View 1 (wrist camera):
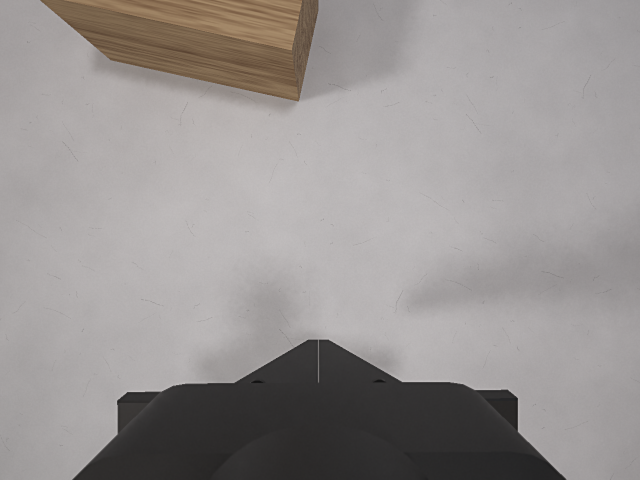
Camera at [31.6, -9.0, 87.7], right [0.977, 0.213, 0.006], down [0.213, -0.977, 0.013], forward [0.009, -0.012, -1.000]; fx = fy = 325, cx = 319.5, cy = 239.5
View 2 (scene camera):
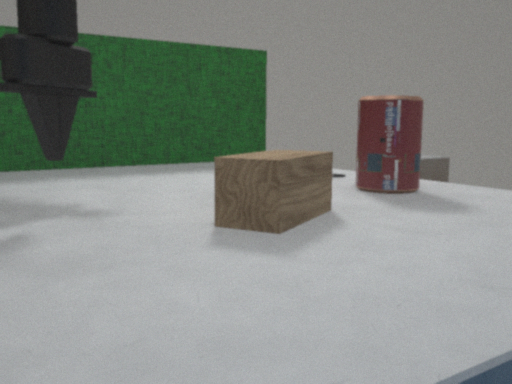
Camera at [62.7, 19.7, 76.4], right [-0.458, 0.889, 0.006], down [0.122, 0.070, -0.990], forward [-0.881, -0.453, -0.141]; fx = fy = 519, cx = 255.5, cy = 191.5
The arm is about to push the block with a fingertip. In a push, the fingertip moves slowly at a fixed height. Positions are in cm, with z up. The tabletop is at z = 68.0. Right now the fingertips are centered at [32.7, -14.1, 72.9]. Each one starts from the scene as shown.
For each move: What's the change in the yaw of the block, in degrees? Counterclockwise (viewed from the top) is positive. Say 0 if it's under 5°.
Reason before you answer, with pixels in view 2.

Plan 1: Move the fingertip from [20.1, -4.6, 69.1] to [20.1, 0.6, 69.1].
Center of mass: [278, 186]
Path: [233, 196] to [283, 200]
Looking along the push, its line passes 2.8 cm left of the center of mass.
Pushing on the left turns it clockwise.
Answer: -14

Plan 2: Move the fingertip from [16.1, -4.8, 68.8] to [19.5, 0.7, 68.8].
Center of mass: [278, 186]
Path: [250, 193] to [286, 202]
Looking along the push, its line passes 2.6 cm left of the center of mass.
Pushing on the left turns it clockwise.
Answer: -19

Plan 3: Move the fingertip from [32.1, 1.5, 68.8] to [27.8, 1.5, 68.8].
Center of mass: [278, 186]
Path: [223, 227] to [252, 217]
The line of the push goes through the center of mass.
That leaves almost no lever to turn it.
Answer: 0
